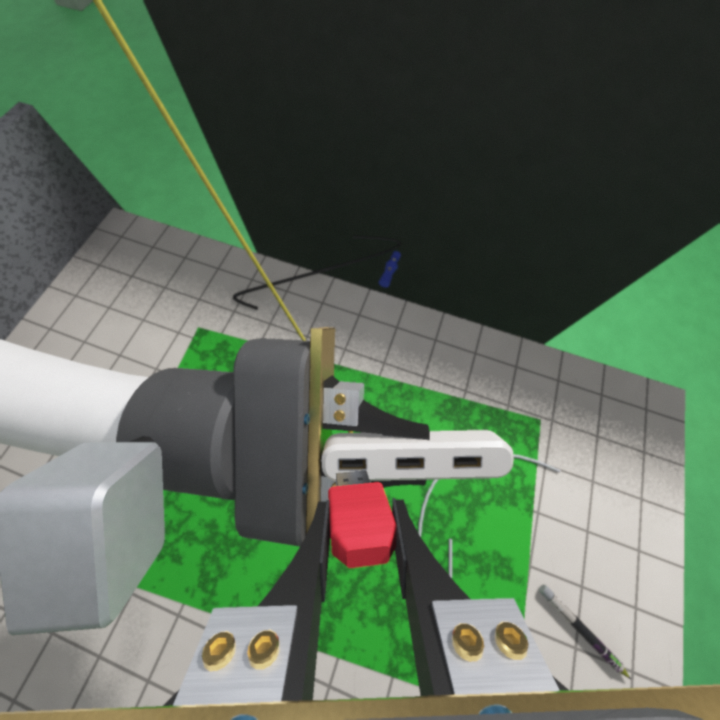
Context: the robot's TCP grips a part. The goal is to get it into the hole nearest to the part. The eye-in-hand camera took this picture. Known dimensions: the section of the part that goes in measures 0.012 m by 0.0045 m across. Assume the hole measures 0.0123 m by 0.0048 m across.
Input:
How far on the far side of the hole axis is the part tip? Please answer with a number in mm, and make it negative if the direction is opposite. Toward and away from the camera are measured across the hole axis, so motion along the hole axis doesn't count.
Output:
-4.9
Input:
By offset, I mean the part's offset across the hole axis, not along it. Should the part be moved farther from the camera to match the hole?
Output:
Yes
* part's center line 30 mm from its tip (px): (363, 533)
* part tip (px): (351, 476)
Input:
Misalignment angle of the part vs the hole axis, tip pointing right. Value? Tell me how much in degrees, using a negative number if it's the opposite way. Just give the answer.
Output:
-8
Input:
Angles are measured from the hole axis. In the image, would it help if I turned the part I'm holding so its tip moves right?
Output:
Yes
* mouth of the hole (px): (352, 464)
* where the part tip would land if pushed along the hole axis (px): (352, 454)
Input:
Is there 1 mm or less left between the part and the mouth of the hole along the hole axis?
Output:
no
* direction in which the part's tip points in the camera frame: [-0.14, -0.19, 0.97]
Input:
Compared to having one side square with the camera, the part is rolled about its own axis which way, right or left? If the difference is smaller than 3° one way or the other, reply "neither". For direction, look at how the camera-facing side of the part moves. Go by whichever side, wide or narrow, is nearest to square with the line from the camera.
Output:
right
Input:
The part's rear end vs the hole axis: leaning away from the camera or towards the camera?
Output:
away
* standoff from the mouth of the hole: 20.5 mm
